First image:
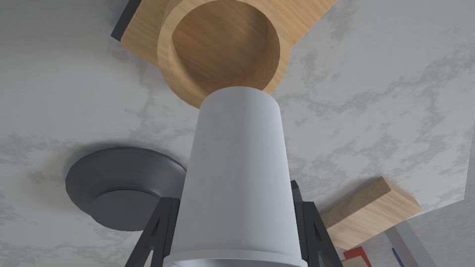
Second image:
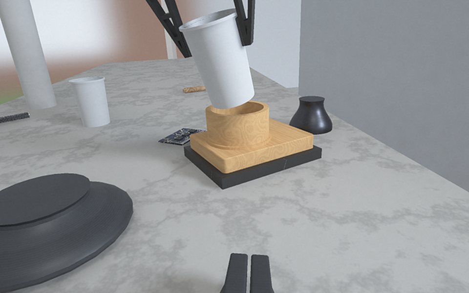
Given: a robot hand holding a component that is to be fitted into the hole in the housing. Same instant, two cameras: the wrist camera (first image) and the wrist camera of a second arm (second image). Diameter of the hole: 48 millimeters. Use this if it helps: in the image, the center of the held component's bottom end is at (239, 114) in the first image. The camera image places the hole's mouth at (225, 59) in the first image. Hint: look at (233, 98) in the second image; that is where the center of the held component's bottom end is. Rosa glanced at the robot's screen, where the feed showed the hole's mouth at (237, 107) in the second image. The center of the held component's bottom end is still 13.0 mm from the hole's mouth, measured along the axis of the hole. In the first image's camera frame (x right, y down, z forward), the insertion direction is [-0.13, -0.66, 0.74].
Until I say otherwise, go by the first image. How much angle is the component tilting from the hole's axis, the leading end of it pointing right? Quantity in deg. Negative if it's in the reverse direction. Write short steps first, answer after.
Leading end at (239, 114)
50 mm back along its center line: (236, 228)
If it were straight, that would be at (261, 212)
The difference has a component of 29.0 px left
At about 3.06 px/mm, that's 29.0 / 3.06 = 9.5 mm
Its back end leans asin(9.5 / 50) = 11° that way, so its leading end points right
So: 11

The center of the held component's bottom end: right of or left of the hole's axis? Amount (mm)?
1.0 mm right

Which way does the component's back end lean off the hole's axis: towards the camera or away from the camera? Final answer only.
Away

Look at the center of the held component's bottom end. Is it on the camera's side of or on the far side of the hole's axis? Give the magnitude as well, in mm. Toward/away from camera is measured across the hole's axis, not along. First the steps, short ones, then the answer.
The first image: leading end at (239, 114), hole at (225, 59)
The second image: leading end at (233, 98), hole at (237, 107)
Let g be the gap along the axis, d the offset away from the first image's camera, and s the offset to the right in the first image
s ≈ 1.0 mm
In the first image it looks 24.5 mm out along the axis: 0.44 g + 0.9 d - 0.01 s = 24.5
In the second image it looks 7.5 mm out along the axis: 0.97 g - 0.24 d - 0.04 s = 7.5
Solving: g = 12.9 mm, d = 20.9 mm
So: 20.9 mm to the far side
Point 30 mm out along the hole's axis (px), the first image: (233, 98)
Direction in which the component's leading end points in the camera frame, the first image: [0.03, -0.83, 0.56]
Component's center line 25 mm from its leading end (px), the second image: (224, 69)
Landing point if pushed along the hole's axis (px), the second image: (233, 113)
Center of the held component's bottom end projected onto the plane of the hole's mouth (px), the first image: (236, 98)
